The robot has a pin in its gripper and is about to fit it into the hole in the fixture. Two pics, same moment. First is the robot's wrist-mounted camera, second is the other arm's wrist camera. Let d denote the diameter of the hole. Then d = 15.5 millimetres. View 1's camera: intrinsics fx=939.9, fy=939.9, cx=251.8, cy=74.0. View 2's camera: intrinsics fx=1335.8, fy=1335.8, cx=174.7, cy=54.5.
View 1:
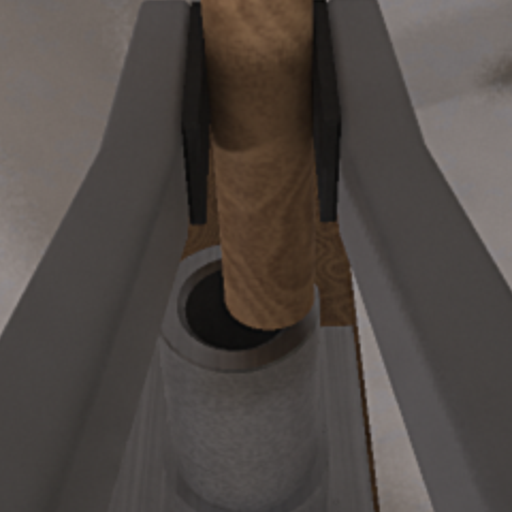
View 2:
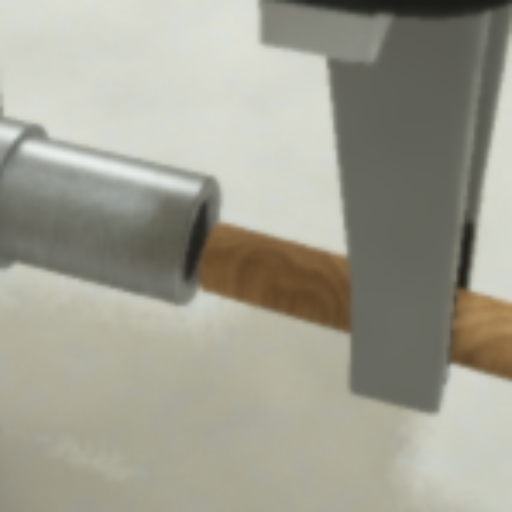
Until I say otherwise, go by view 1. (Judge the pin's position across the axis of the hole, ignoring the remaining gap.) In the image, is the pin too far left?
No
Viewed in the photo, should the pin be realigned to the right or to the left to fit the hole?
Left
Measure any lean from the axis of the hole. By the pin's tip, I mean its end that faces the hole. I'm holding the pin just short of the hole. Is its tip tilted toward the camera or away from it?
Toward the camera.
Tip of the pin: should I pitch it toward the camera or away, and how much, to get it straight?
Away, 3.4°
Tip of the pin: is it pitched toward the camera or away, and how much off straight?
Toward, 3.4°
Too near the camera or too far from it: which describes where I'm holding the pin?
Too near the camera.
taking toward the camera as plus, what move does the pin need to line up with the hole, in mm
-2.5 mm
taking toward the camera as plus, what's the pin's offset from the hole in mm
+2.5 mm
